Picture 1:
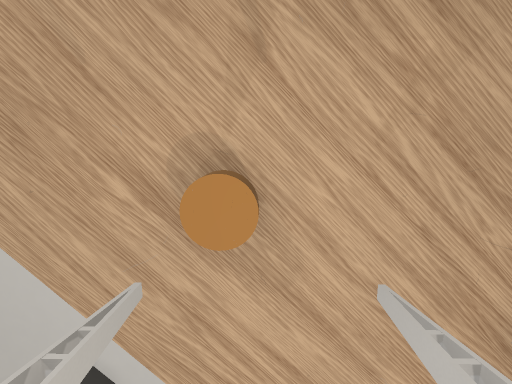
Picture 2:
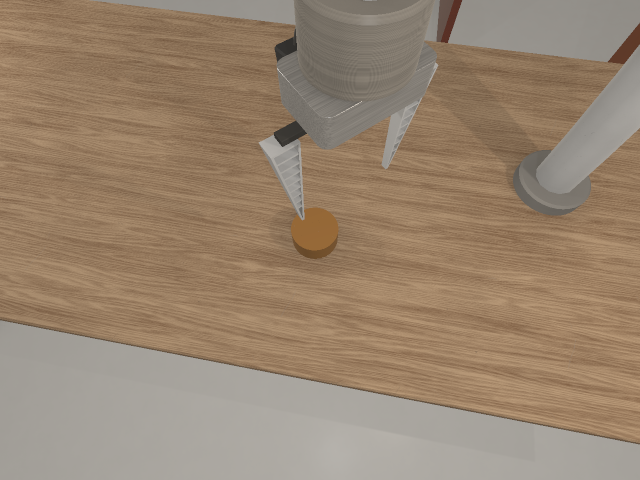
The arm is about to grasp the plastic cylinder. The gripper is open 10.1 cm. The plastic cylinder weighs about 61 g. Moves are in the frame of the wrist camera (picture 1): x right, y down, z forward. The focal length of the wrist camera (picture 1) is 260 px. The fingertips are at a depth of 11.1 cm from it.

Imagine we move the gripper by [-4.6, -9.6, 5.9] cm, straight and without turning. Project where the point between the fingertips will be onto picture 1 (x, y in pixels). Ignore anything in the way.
[188, 110]

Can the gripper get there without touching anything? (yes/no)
yes

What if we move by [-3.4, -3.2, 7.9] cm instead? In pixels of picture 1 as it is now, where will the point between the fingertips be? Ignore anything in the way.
[211, 205]

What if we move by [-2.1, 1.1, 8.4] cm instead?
[230, 262]
